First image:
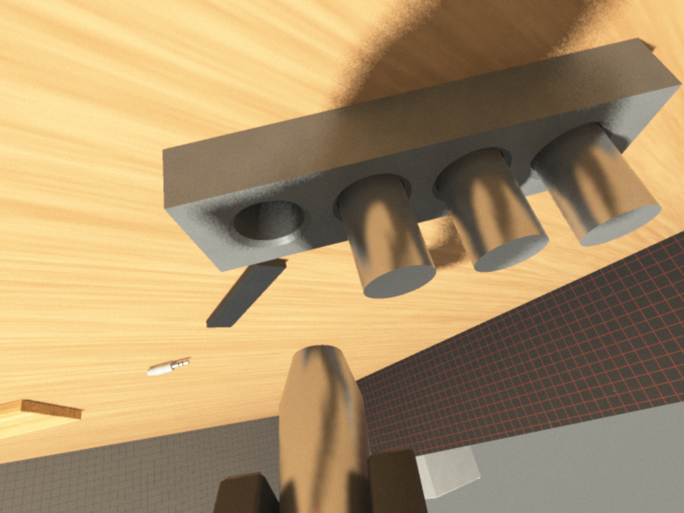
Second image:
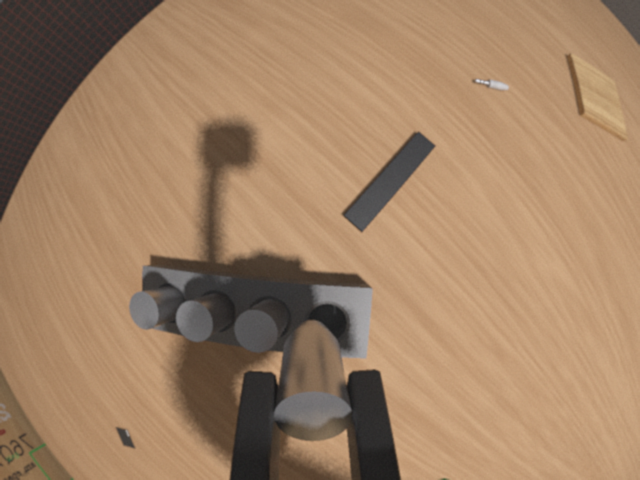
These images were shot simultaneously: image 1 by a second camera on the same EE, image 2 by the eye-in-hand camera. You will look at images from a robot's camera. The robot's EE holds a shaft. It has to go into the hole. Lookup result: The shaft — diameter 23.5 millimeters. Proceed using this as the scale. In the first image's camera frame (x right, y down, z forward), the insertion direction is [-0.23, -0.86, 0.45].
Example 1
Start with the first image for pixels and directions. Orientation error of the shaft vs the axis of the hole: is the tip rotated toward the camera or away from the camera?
Away
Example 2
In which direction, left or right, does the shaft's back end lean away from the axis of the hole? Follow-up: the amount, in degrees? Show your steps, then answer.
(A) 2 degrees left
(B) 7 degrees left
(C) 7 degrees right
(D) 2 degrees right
Tip at [317, 357]
30 mm back along its center line: [326, 466]
If it were straight, that would be at [340, 466]
The difference has a component of 14.9 px left
At about 3.87 px/mm, that's 14.9 / 3.87 = 3.9 mm
Its back end leans asin(3.9 / 30) = 7° that way, so its tip points right
=> B
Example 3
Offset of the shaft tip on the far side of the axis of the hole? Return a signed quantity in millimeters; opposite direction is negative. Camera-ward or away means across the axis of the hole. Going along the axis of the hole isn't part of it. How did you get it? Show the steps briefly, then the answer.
The first image: tip at [317, 357], hole at [270, 226]
The second image: tip at [311, 334], hole at [327, 323]
Let g be the gap along the axis, d the offset away from the first image's camera, and s the offset to the right in the first image
s ≈ 6.8 mm
In the first image it looks 41.4 mm out along the axis: 0.84 g + 0.55 d - 0.02 s = 41.4
In the second image it looks 6.2 mm out along the axis: 0.24 g - 0.97 d - 0.07 s = 6.2
Solving: g = 46.4 mm, d = 4.6 mm
=> 4.6
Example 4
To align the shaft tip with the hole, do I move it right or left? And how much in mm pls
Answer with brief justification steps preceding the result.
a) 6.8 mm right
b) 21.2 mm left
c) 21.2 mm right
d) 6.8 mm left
Tip at [317, 357], hole at [270, 226]
Gap along the axis ≈ 46.5 mm
Pushed straight in, it lands at [291, 230]
Its miss has a component of 19.4 px right
Scale that way ≈ 2.86 px/mm
Offset = 19.4 / 2.86 = 6.8 mm
=> d
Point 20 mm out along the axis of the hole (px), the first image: [280, 277]
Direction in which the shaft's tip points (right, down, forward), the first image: [-0.11, -0.75, 0.65]
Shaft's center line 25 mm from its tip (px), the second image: [312, 367]
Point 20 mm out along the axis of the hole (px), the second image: [326, 332]
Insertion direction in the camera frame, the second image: [0.04, 0.08, 1.00]
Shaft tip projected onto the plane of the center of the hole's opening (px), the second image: [317, 313]
